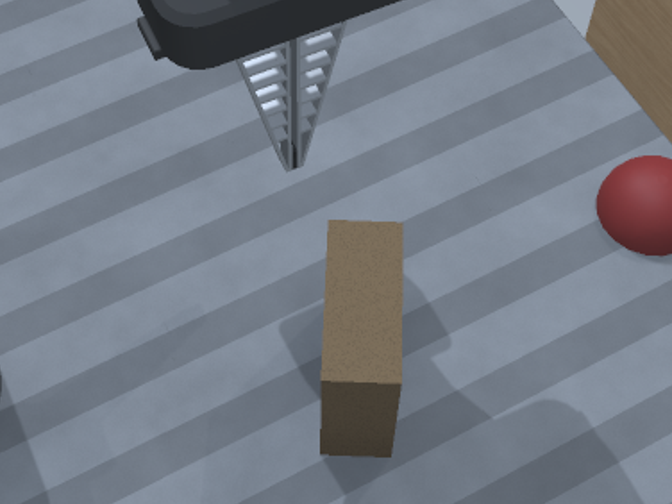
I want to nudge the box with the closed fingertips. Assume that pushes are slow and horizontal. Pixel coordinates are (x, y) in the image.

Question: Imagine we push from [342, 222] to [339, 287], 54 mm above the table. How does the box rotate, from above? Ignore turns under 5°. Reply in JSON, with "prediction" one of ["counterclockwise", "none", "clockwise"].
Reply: {"prediction": "counterclockwise"}
